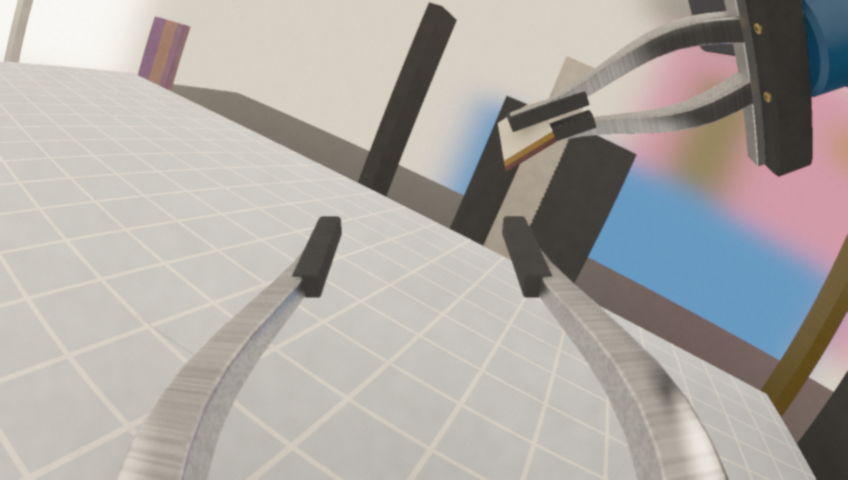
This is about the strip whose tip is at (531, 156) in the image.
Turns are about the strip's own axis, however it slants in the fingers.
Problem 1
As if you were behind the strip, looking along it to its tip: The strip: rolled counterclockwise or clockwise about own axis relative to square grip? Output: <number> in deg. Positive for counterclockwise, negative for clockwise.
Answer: -13
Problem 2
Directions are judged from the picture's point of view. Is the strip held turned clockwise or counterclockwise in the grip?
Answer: Counterclockwise
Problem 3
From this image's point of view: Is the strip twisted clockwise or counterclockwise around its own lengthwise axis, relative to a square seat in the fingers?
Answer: Counterclockwise
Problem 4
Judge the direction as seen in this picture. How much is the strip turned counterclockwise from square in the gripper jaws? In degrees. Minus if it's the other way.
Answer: 13
